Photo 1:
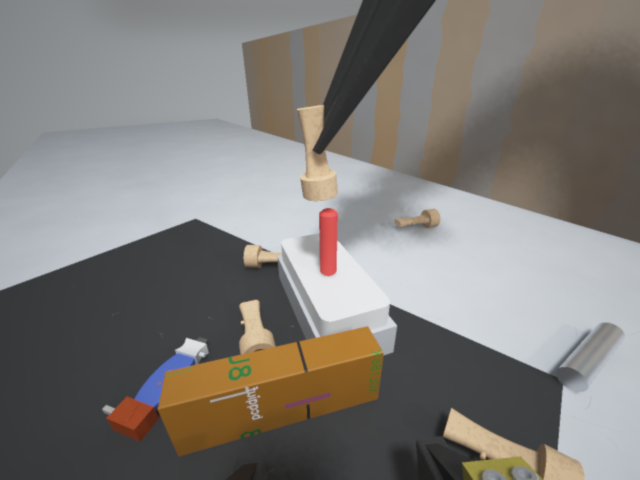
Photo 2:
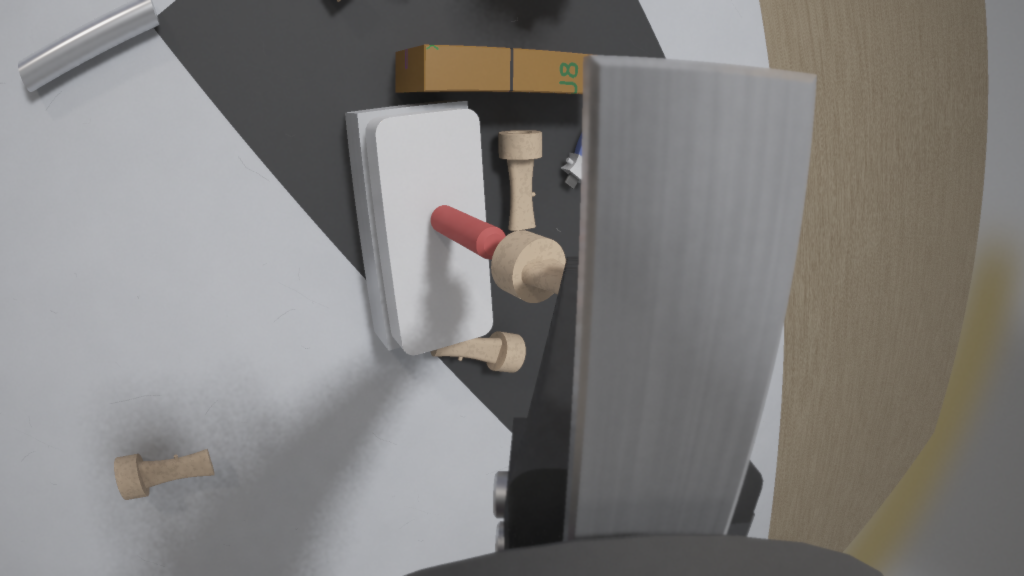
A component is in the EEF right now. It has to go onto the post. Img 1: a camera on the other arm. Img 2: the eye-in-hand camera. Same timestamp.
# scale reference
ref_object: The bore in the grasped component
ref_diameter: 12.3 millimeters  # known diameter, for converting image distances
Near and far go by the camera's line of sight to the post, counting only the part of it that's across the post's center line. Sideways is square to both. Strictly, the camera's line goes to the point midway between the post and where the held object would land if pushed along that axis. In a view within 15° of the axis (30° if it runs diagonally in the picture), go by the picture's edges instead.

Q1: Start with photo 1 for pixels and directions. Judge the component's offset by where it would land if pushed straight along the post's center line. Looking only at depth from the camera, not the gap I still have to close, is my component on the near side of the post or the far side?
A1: It's on the far side.
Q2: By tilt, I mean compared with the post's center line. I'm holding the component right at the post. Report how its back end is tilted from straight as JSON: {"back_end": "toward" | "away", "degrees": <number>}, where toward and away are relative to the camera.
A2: {"back_end": "toward", "degrees": 2}
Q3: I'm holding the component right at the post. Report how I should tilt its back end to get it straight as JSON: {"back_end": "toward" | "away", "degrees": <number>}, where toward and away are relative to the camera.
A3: {"back_end": "away", "degrees": 2}
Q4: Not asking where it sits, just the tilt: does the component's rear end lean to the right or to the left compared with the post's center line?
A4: Left
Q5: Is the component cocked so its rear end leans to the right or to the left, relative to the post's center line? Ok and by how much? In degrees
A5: 6° left
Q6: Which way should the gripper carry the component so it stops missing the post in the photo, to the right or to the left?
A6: It should carry it to the right.
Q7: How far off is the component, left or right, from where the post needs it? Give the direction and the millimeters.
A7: 5 mm left
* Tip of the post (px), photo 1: (328, 210)
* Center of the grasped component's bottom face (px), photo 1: (320, 194)
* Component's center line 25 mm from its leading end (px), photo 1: (315, 154)
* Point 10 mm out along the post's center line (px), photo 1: (328, 195)
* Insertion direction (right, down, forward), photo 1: [0.01, 0.88, 0.48]
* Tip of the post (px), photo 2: (494, 244)
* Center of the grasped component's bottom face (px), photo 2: (517, 261)
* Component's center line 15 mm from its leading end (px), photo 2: (544, 273)
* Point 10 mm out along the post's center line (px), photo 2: (507, 251)
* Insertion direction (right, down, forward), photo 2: [-0.49, -0.30, 0.81]
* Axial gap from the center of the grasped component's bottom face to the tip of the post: 10 mm
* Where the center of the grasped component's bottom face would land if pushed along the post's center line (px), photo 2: (503, 254)
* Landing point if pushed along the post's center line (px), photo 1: (320, 208)
